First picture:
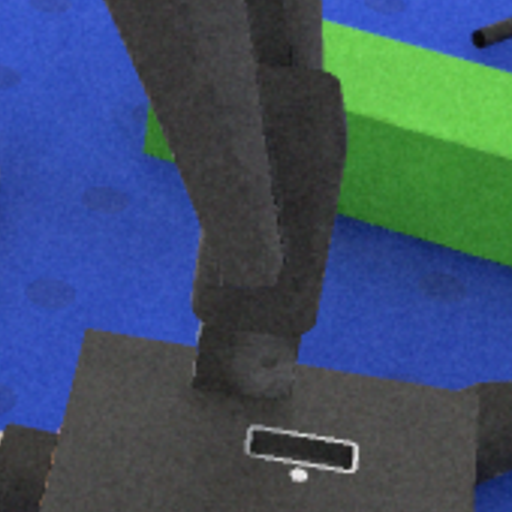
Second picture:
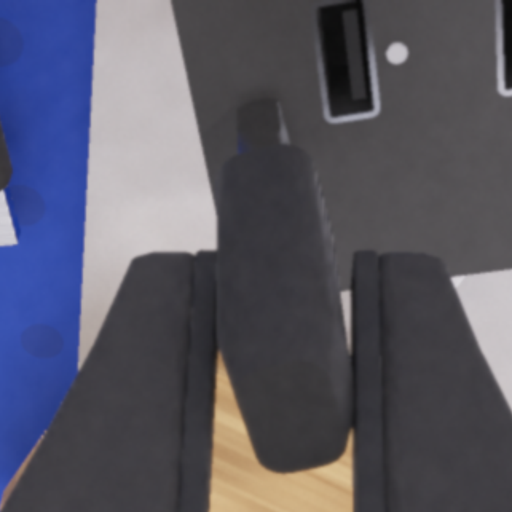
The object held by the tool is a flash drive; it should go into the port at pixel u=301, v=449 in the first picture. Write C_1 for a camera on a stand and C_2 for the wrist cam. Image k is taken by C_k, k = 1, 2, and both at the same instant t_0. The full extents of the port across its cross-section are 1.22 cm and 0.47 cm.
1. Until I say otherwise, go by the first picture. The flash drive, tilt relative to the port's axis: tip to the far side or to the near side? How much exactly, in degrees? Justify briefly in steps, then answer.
If it were straight, the flash drive would be seen about 52° from end-on
It's seen about 49° from end-on
Its back end leans 52 - 49 = 3° to the near side, so its tip points to the far side
Final answer: far side, 3°
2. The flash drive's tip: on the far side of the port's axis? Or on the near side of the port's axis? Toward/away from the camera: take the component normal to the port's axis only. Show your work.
The first picture: tip at [241, 383], port at [301, 449]
The second picture: tip at [270, 152], port at [345, 60]
Let g be the gap along the axis, d the offset away from the first picture's camera, and s the offset to the right in the first picture
s ≈ -8.4 mm
In the first picture it looks 6.4 mm out along the axis: 0.78 g + 0.63 d + 0.01 s = 6.4
In the second picture it looks -8.7 mm across the axis (right is positive): -1.0 d - 0.03 s = -8.7
Solving: g = 1.1 mm, d = 9.0 mm
Final answer: far side
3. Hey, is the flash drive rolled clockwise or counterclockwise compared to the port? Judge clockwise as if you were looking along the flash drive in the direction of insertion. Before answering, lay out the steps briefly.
Across its tip, its midline runs from [192, 378] to [290, 389]
Matched to the port, that would run from [192, 375] to [290, 392]
So it's rolled about 5° counterclockwise
Final answer: counterclockwise
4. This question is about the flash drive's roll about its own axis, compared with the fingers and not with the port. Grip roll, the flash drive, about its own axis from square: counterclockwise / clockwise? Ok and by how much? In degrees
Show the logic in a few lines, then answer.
Across its tip, its midline runs from [192, 378] to [290, 389]
Square in the fingers, that would run from [194, 370] to [288, 397]
So it's rolled about 15° counterclockwise
Final answer: counterclockwise, 15°
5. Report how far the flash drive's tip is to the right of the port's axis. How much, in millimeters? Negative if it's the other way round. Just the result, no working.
-8.4
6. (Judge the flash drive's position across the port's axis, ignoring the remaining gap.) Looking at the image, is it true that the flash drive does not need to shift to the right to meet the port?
No
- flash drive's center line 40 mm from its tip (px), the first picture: [284, 117]
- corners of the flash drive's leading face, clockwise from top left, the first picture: [192, 366], [290, 376], [290, 401], [191, 390]
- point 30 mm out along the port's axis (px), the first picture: [338, 244]
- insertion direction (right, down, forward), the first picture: [-0.08, 0.83, 0.55]
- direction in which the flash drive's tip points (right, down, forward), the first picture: [-0.07, 0.80, 0.59]
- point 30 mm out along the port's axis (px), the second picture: [358, 218]
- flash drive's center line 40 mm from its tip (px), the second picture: [289, 386]
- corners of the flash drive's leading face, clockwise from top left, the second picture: [235, 108], [277, 96], [303, 194], [263, 204]
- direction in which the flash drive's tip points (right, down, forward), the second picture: [0.02, -0.67, 0.74]
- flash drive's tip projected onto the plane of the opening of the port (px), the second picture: [270, 147]
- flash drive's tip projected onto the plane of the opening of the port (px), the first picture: [240, 391]
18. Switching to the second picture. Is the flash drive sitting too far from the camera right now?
Yes
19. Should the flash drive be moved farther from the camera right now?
No
